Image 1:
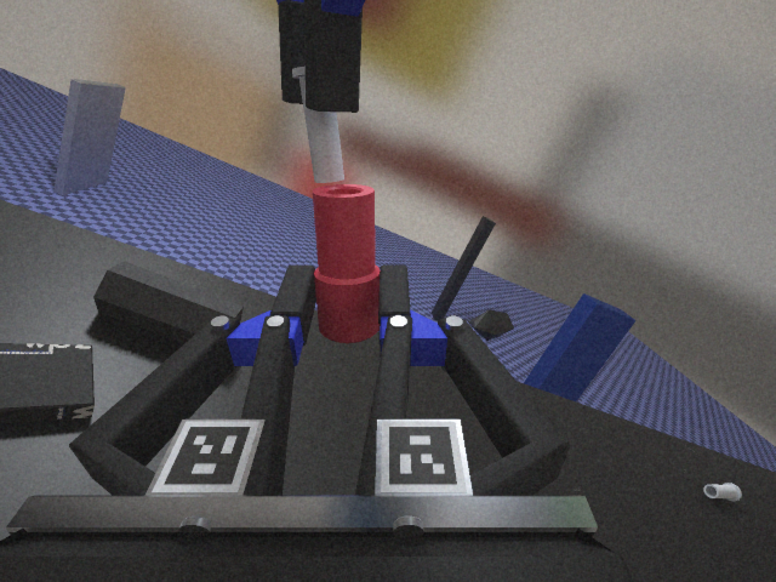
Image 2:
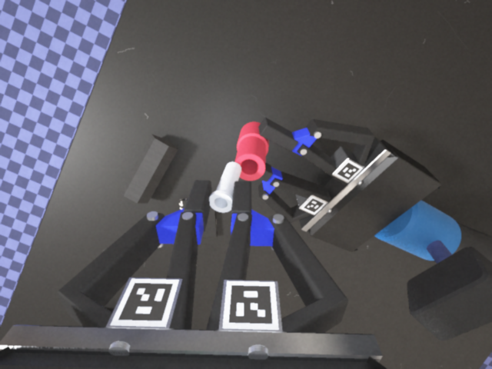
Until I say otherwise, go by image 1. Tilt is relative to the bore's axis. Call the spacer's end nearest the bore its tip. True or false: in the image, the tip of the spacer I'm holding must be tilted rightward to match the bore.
False

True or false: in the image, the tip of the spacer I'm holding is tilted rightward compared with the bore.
True

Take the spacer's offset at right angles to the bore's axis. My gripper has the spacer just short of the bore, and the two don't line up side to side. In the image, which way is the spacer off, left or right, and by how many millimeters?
Left, 4.2 mm

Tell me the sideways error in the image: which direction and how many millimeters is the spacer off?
Left, 4.2 mm

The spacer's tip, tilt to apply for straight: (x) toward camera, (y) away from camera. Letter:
y

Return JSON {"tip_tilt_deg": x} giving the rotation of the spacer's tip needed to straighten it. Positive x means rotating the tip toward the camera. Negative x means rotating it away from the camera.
{"tip_tilt_deg": -3}

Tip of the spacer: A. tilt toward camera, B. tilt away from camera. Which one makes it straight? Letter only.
B

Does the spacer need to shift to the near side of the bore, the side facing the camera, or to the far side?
near
